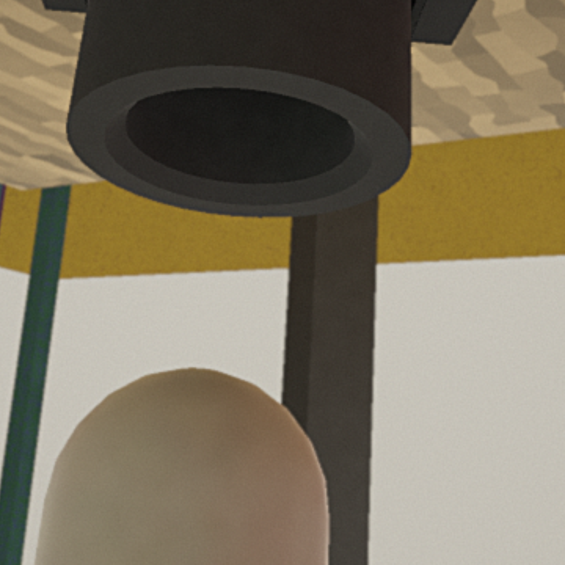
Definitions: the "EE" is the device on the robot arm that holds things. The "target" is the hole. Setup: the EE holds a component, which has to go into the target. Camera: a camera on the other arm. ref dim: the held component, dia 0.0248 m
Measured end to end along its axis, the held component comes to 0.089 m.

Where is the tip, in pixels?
(200,373)

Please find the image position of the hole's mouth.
(238,153)

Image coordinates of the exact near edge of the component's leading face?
(201,367)

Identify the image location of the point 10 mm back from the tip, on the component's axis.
(189,487)

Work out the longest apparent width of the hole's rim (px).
233 px

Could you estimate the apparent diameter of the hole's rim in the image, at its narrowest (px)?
99 px

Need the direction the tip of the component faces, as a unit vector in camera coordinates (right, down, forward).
[0.07, -0.89, 0.44]

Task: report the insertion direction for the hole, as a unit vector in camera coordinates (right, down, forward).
[0.07, -0.90, 0.44]

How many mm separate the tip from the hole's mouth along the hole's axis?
25.4 mm

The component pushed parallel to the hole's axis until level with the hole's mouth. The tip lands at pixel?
(223,130)

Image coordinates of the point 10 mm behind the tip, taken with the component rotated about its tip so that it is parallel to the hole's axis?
(190,487)

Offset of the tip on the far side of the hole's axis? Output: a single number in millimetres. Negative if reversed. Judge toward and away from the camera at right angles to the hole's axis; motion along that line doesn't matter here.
-5.3

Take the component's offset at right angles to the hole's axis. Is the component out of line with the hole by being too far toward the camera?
Yes

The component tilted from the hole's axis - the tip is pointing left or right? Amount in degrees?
0°

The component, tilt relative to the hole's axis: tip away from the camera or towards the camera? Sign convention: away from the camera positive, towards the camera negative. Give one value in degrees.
0

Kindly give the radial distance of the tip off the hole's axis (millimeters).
5.6 mm
